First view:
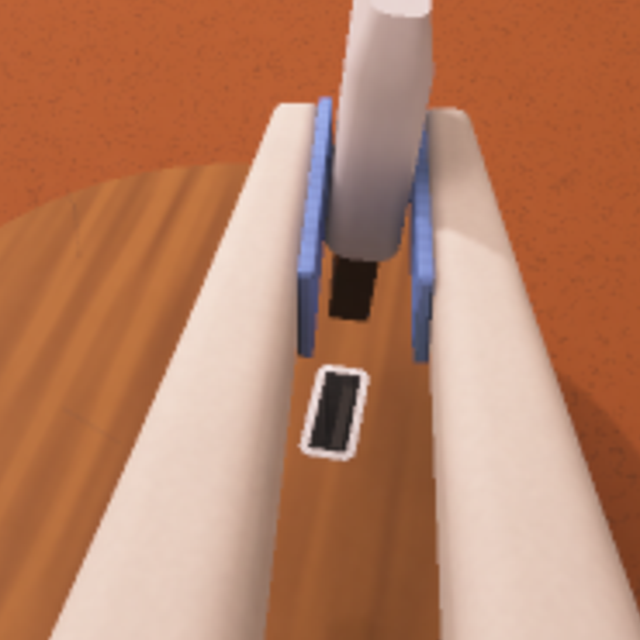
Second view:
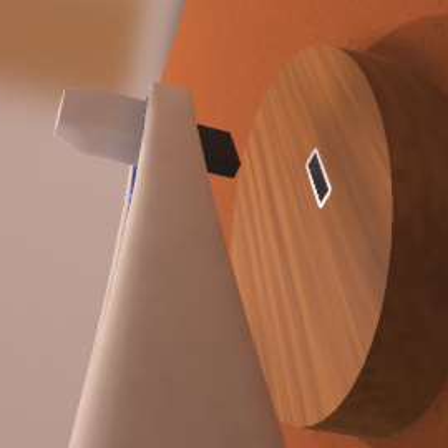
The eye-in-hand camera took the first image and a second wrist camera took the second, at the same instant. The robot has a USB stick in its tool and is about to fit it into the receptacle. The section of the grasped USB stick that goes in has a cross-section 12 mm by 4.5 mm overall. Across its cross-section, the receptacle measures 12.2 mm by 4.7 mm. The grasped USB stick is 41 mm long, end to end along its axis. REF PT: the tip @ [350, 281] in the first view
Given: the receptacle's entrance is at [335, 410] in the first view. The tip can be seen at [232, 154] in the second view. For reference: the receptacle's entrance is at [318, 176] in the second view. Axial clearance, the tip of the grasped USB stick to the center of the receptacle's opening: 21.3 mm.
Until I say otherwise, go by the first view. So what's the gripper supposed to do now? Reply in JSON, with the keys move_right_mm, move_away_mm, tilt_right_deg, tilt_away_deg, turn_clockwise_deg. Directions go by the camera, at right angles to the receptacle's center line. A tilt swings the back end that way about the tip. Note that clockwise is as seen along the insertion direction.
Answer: {"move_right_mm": -1.5, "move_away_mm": 0.0, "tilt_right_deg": -6, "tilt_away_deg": 4, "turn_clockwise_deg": 7}
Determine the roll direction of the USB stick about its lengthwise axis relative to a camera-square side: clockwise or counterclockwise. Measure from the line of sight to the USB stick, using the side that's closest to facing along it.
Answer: Counterclockwise
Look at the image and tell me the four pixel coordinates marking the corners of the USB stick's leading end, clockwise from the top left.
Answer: [333, 242], [370, 247], [368, 324], [327, 319]
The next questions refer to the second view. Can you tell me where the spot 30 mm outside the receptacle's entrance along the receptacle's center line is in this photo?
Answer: [193, 153]
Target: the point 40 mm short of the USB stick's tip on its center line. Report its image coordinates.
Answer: [62, 112]
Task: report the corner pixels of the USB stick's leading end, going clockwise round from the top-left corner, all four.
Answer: [230, 131], [241, 163], [233, 179], [223, 146]
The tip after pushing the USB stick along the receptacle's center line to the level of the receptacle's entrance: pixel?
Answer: [320, 171]
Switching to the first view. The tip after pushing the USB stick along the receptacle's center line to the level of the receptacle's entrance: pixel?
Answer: [347, 411]
